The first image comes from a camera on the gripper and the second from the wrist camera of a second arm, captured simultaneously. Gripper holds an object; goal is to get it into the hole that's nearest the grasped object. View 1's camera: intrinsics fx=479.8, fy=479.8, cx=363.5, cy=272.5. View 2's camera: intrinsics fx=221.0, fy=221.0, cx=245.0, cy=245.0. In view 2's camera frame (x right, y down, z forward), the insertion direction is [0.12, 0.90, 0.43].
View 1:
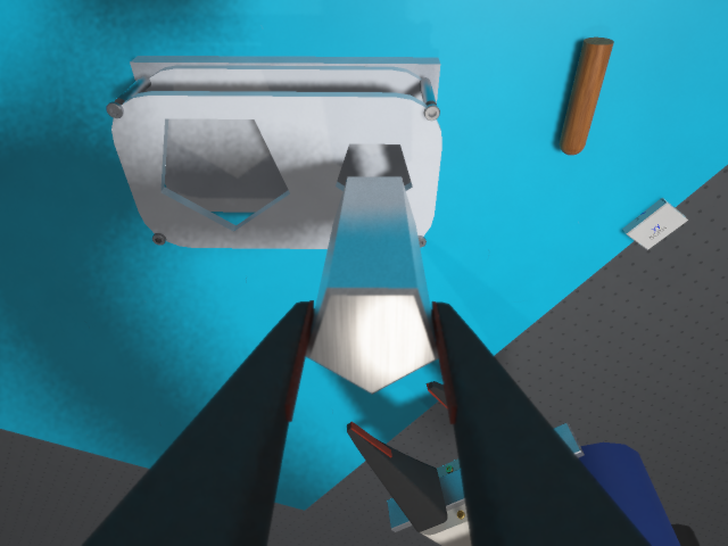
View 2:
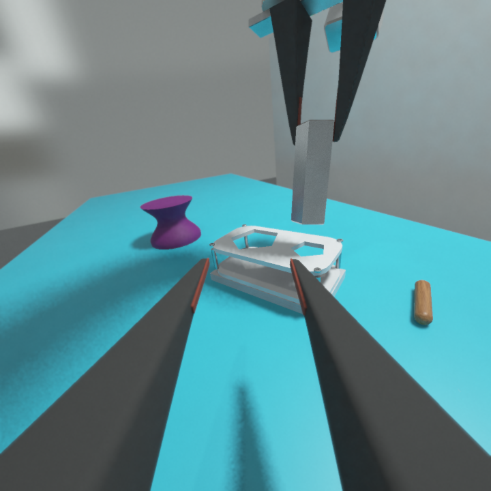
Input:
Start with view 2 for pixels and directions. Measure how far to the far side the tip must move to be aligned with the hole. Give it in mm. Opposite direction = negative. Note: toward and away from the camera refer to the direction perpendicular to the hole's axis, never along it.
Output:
-0.4
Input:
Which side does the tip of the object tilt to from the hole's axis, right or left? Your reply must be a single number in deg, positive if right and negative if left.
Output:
-4
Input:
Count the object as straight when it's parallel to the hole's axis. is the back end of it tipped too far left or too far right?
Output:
right
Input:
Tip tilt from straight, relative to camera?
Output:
12° toward the camera.
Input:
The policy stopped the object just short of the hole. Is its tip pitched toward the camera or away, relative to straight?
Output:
Its tip is pitched toward the camera.
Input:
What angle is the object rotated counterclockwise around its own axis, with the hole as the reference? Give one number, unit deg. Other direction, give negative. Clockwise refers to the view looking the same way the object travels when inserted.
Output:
1
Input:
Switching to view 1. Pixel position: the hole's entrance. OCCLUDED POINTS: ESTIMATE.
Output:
(374, 175)
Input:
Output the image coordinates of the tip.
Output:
(374, 210)
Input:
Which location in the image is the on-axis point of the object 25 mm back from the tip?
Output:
(373, 237)
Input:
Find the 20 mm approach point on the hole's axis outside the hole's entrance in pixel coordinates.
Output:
(374, 200)
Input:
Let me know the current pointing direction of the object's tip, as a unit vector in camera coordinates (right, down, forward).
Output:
[0.03, -0.47, 0.88]
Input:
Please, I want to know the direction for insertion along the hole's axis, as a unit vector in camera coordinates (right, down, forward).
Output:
[0.01, -0.65, 0.76]
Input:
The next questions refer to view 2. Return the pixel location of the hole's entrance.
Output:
(308, 248)
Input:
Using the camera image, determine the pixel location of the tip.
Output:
(308, 222)
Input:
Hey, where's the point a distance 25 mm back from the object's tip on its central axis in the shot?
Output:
(311, 194)
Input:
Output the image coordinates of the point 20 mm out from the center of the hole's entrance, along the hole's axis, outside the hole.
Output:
(308, 229)
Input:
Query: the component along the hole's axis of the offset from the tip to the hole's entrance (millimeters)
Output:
27.4
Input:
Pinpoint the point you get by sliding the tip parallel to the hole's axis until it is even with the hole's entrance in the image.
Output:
(308, 248)
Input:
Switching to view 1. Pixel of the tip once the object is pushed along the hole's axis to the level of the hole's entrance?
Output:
(374, 174)
